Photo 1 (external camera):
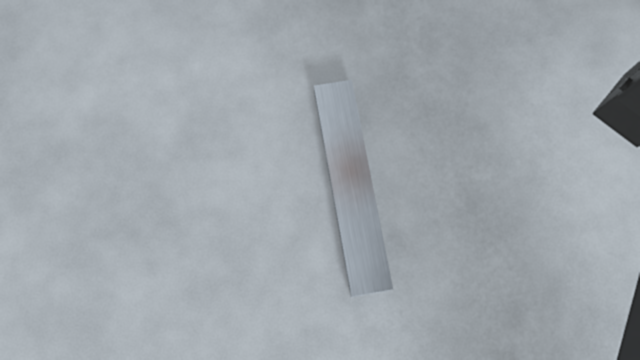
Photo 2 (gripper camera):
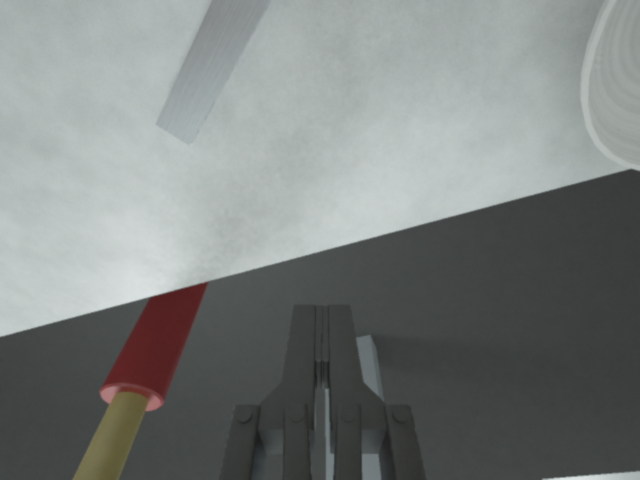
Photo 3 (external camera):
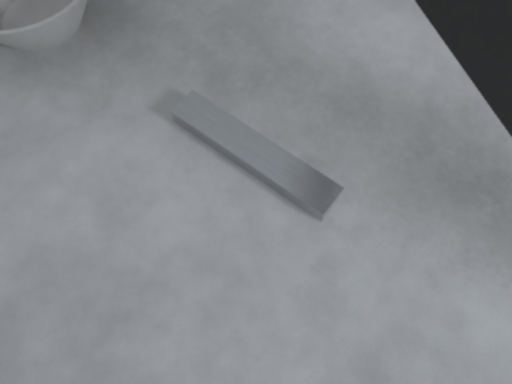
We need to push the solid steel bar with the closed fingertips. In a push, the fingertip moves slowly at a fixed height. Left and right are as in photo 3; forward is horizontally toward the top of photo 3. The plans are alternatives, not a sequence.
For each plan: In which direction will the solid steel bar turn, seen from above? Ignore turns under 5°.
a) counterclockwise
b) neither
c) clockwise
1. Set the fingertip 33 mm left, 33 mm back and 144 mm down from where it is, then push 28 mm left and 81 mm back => c
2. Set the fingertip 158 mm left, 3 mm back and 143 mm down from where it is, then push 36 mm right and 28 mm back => b
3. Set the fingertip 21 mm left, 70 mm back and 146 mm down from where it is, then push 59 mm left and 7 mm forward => c
